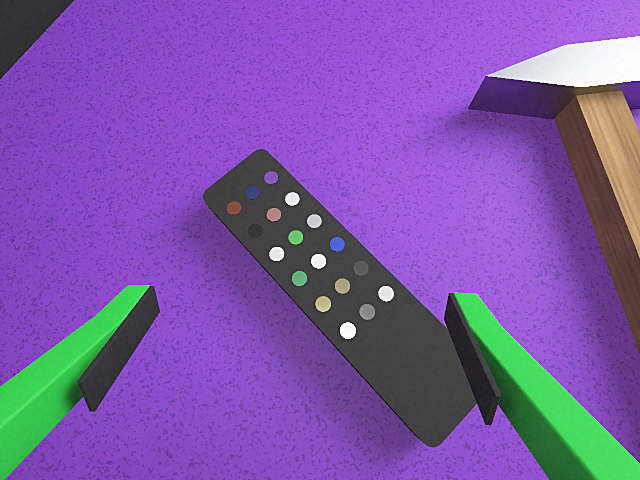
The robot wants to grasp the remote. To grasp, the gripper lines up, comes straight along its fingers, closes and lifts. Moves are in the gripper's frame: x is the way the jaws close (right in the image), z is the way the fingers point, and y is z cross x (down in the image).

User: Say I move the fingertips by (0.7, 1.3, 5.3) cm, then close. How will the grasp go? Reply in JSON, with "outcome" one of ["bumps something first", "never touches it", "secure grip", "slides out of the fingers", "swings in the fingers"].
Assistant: {"outcome": "slides out of the fingers"}
